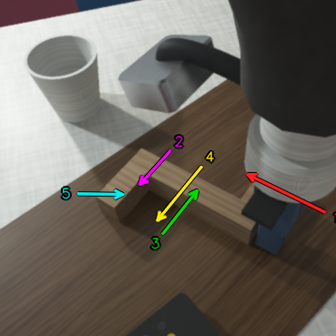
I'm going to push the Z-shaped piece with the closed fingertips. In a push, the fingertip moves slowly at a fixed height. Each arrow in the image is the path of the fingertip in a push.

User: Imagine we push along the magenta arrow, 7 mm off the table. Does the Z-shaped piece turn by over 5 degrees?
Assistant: Yes
